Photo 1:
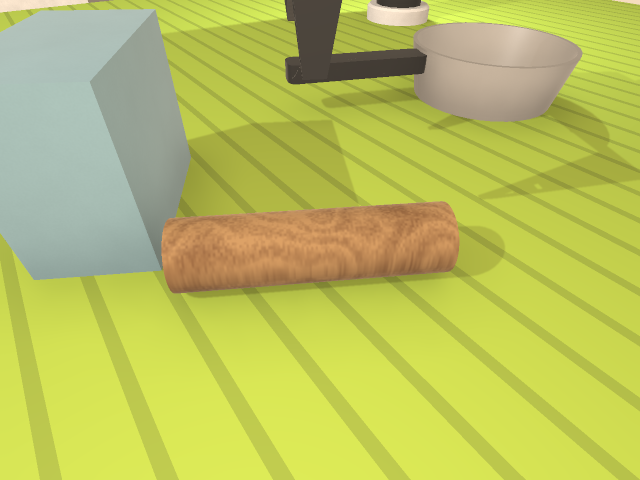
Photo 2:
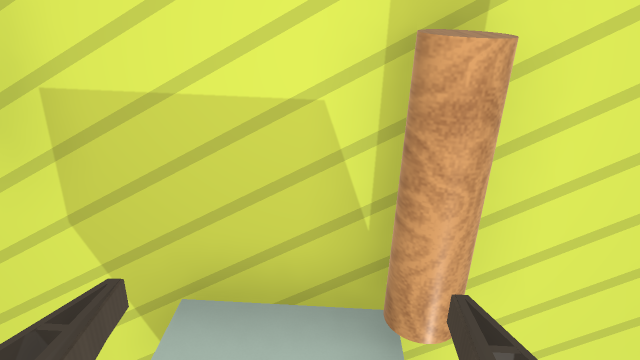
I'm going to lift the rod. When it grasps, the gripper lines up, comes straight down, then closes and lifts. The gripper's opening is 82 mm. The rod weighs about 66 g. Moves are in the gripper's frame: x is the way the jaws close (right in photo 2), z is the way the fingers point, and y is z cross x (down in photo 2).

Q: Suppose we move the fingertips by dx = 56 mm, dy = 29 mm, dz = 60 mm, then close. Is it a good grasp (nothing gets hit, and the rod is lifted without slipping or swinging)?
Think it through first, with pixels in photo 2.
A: Open fingertips: (338, 263) and (543, 272)
Their height above the table: 29 mm
Way in: clear.
The fingers overlap it by 5 mm from their tips.
They meet a corner or a slope.
That's too steep for friction to hold.
Answer: No

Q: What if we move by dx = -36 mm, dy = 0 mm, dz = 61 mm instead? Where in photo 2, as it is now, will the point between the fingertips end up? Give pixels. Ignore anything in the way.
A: (211, 192)

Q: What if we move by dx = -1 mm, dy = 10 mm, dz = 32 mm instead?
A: (294, 260)

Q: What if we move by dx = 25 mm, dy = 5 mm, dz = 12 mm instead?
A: (378, 292)
